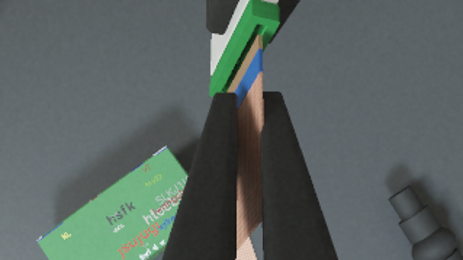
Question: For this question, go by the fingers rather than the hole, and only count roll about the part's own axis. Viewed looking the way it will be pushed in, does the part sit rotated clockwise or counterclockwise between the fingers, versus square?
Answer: clockwise

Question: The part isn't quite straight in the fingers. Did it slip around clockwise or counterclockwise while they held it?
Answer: It slipped around clockwise, 19.8 degrees.

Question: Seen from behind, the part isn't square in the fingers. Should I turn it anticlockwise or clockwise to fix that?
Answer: anticlockwise
